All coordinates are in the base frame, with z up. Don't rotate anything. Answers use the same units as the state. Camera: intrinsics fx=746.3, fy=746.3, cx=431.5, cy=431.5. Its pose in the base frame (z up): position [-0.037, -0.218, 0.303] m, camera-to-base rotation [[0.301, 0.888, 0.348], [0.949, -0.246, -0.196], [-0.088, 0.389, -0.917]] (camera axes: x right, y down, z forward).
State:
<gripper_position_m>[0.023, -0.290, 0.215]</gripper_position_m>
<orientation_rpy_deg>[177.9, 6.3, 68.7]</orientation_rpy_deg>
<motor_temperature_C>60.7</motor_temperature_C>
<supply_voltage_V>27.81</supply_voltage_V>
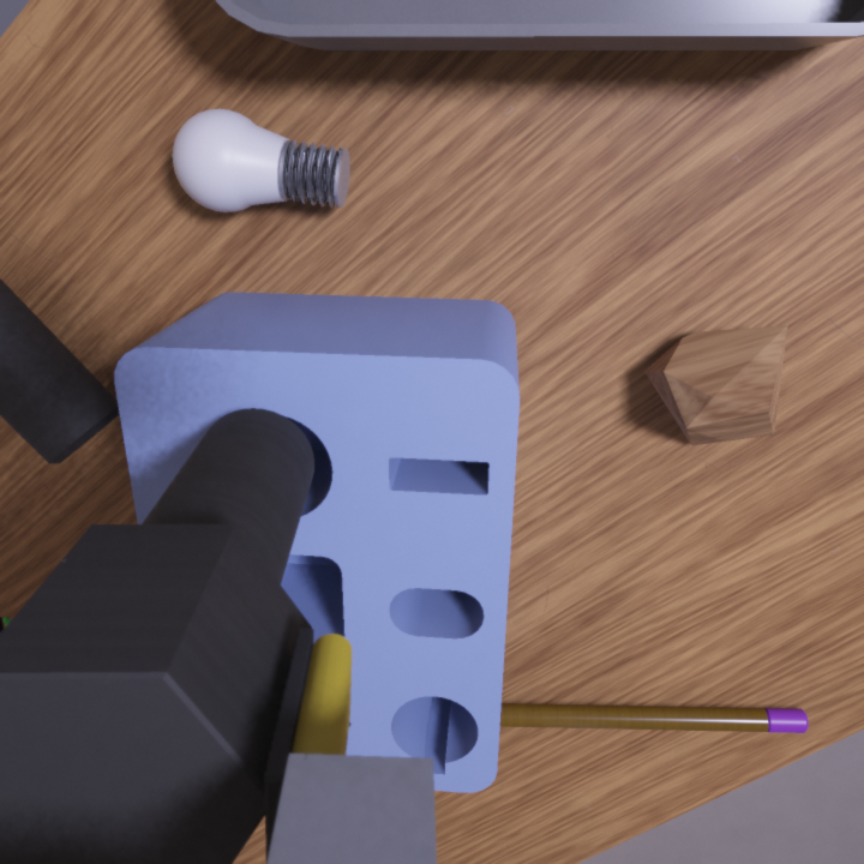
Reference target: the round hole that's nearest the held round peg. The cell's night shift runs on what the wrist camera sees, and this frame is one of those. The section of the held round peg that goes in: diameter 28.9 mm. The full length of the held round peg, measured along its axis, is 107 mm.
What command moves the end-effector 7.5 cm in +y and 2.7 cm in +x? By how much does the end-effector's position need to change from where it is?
[0.027, 0.075, 0.000]
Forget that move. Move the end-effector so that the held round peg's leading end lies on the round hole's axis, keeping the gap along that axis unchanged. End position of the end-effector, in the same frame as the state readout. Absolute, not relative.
[0.027, -0.288, 0.215]
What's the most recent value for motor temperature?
60.7 C
